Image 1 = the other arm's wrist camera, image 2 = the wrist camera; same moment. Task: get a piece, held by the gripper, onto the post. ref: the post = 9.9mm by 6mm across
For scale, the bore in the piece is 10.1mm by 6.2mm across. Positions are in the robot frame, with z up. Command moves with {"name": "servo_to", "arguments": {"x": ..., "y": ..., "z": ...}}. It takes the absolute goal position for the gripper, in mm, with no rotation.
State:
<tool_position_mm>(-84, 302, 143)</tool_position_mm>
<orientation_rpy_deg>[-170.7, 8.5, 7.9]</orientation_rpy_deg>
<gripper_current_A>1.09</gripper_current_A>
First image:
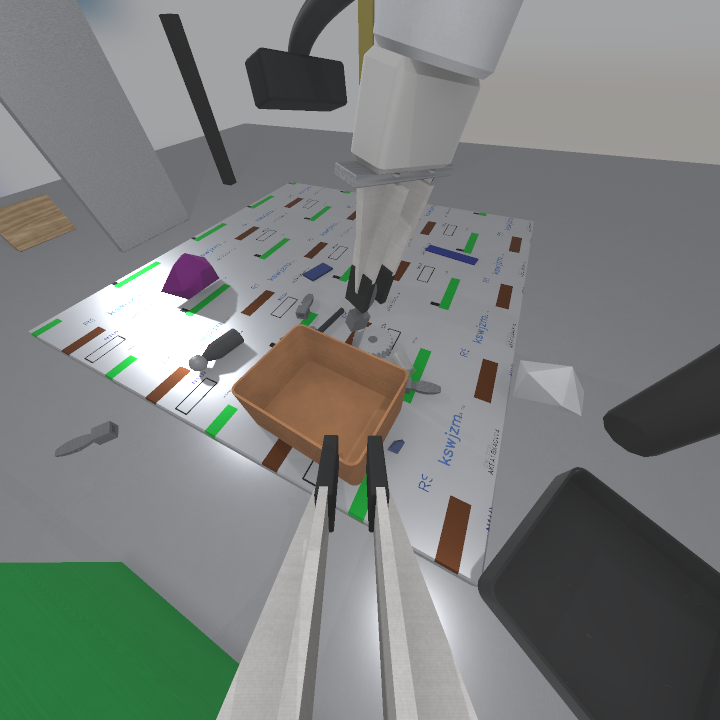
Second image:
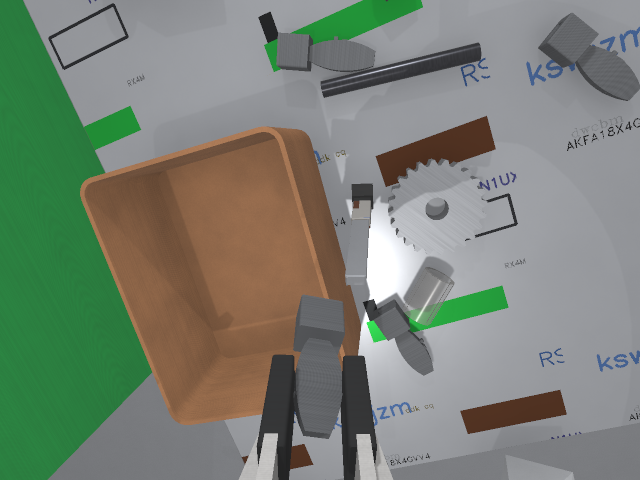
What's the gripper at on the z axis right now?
143

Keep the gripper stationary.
{"name": "servo_to", "arguments": {"x": -84, "y": 302, "z": 143}}

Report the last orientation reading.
[-170.7, 8.5, 7.9]
